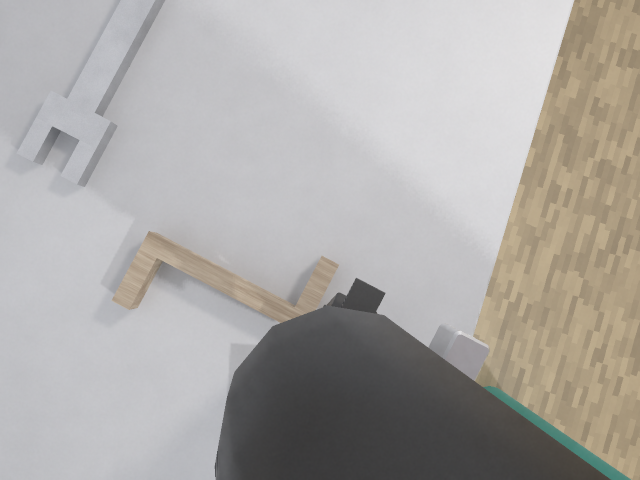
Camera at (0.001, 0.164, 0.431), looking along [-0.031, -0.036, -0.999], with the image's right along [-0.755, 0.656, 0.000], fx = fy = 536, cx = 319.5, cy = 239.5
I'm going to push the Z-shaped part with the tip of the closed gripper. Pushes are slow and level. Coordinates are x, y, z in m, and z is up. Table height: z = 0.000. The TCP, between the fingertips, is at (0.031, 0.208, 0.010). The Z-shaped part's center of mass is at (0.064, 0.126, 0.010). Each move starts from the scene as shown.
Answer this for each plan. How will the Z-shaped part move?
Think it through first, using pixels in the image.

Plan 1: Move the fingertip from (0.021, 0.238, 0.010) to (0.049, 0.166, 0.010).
Center of mass: (227, 282)
Path: (363, 354) to (275, 308)
Looking along the push, its line passes 0.001 m left of the center of mass.
That leaves almost no lever to turn it.
Answer: It slides along with almost no turn.

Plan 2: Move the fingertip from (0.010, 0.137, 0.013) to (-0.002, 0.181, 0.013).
Center of mass: (227, 282)
Path: (289, 247) to (337, 280)
Looking along the push, its line passes 0.049 m left of the center of mass.
Pushing on the left turns it clockwise.
Answer: It slides, and turns clockwise by about 10° (seen from above).
